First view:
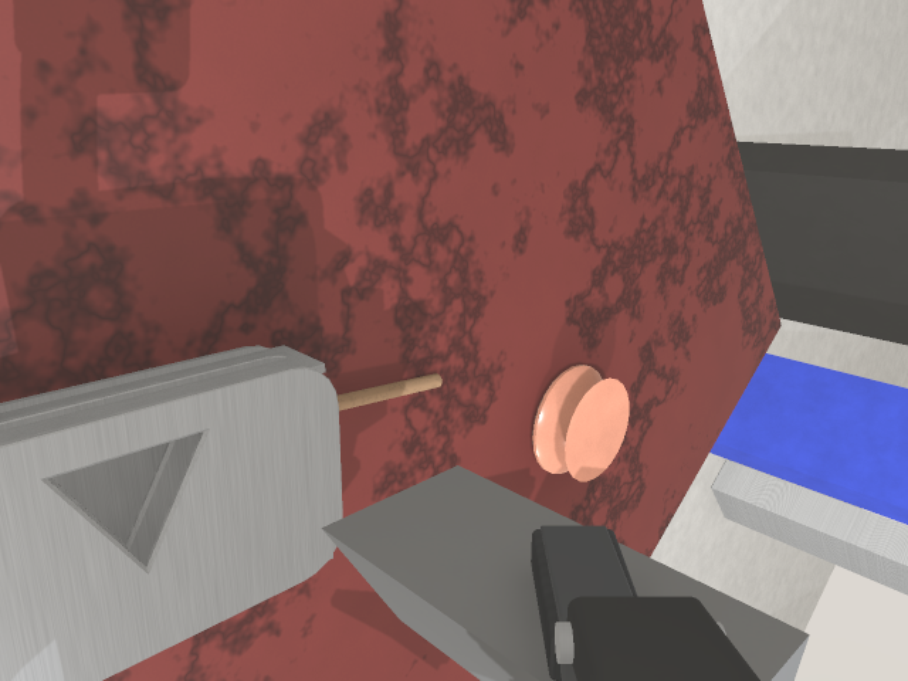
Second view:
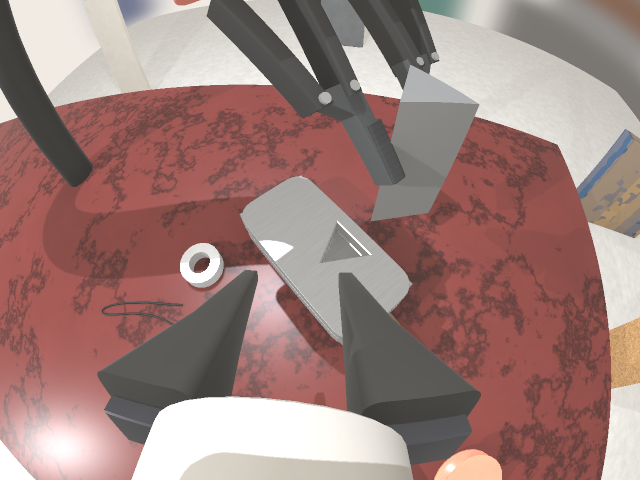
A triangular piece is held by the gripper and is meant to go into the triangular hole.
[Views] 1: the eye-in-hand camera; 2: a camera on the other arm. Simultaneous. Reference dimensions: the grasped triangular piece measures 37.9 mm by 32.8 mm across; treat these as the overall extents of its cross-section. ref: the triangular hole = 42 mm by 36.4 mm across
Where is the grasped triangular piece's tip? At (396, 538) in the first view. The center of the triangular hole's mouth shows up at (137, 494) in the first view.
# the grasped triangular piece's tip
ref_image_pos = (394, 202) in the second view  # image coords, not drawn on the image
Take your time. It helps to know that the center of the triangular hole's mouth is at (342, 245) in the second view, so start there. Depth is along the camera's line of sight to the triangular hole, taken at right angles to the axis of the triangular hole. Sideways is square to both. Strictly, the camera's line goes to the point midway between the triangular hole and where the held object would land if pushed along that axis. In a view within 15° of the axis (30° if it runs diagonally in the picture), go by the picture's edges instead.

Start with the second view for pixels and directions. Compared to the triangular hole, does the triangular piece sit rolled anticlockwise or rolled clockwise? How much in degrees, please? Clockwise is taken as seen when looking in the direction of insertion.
1° anticlockwise
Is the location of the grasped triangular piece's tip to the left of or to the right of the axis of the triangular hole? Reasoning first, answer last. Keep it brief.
Tip at (394, 202), triangular hole at (342, 245)
Gap along the axis ≈ 80.2 mm
Pushed straight in, it lands at (374, 258)
Its miss has a component of 34.4 px to the right
Scale that way ≈ 1.17 px/mm
Offset = 34.4 / 1.17 = 29.4 mm
=> Right
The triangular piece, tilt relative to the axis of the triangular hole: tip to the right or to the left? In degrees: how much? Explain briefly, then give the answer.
Tip at (394, 202)
50 mm back along its center line: (415, 140)
If it were straight, that would be at (414, 141)
The difference has a component of 0.8 px to the right
At about 2.05 px/mm, that's 0.8 / 2.05 = 0.4 mm
Its rear end leans asin(0.4 / 50) = 0° that way
=> 0°
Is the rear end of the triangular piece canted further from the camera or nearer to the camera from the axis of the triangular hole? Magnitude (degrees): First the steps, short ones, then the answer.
Tip at (394, 202)
50 mm back along its center line: (415, 140)
If it were straight, that would be at (414, 141)
The difference has a component of 1.3 px further from the camera
At about 1.28 px/mm, that's 1.3 / 1.28 = 1.0 mm
Its rear end leans asin(1.0 / 50) = 1° that way, so its tip points nearer to the camera
=> 1° further
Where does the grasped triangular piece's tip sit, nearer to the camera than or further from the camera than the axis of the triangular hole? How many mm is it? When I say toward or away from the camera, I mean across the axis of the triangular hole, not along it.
4.9 mm nearer
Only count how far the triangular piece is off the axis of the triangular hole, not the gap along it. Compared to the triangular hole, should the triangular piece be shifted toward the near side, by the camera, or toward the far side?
Toward the far side, 4.9 mm.
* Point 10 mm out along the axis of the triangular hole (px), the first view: (152, 508)
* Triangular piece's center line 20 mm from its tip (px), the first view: (459, 577)
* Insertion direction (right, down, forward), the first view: [-0.69, -0.23, 0.68]
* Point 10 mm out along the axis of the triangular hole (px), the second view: (343, 239)
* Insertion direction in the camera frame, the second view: [0.01, 0.48, 0.88]
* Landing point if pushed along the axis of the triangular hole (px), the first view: (224, 424)
